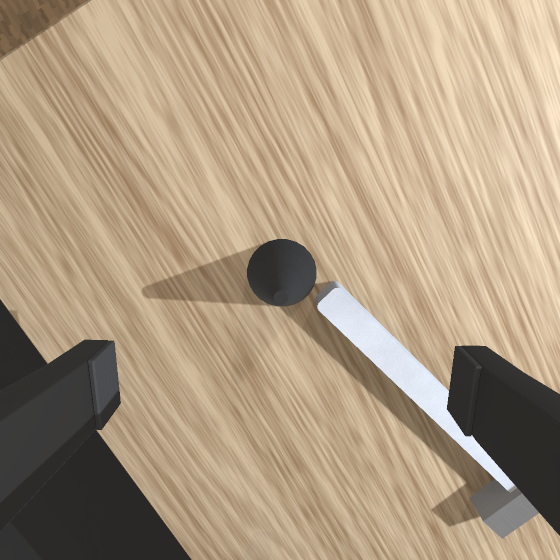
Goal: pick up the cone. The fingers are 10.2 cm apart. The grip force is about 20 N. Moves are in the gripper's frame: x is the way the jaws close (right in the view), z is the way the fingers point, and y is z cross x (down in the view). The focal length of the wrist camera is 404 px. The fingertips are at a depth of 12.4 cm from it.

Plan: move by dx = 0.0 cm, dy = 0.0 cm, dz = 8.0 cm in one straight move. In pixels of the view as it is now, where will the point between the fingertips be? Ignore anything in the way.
(284, 297)

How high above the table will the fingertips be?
4.6 cm

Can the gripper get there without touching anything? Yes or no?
Yes
